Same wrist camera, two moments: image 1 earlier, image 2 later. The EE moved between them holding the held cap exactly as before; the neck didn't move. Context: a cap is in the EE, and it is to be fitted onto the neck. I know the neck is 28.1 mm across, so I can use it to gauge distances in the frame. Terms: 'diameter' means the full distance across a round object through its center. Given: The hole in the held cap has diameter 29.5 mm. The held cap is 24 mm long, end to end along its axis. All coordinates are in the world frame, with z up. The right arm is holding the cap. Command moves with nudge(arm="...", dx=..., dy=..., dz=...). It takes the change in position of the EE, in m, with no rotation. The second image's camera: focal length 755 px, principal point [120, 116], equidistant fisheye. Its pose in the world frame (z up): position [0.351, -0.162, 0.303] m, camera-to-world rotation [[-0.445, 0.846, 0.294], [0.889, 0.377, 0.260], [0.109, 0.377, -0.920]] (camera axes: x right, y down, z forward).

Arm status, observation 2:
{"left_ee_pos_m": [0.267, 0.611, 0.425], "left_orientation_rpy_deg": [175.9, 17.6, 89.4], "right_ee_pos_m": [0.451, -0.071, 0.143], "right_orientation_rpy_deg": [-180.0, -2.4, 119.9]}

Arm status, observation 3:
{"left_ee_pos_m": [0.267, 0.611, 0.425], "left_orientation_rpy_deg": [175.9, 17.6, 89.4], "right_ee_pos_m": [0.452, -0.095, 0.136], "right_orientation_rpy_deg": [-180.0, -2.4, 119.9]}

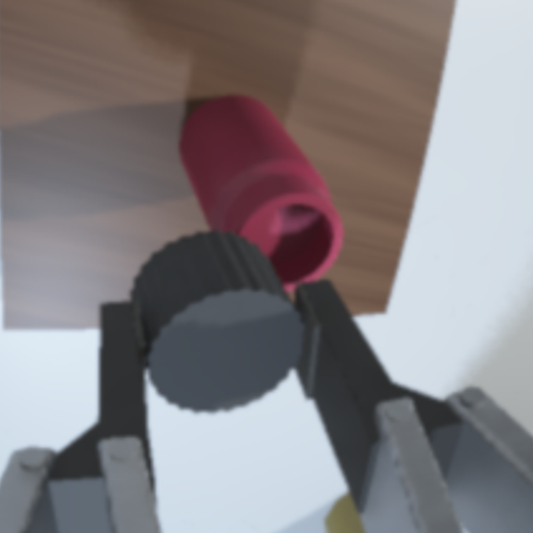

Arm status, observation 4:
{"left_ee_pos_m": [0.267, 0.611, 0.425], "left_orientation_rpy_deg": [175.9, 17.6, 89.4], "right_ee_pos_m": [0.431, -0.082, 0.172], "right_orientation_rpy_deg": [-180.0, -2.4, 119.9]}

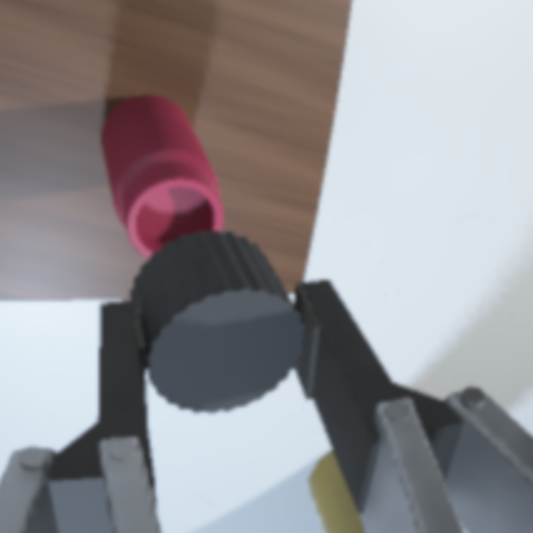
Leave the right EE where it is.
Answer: nudge(arm="right", dx=0.000, dy=0.000, dz=0.000)
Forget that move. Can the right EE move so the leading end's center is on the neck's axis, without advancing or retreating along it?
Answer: nudge(arm="right", dx=0.002, dy=0.001, dz=0.000)
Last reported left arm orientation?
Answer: [175.9, 17.6, 89.4]
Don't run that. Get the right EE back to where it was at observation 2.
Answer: nudge(arm="right", dx=0.020, dy=0.011, dz=-0.029)
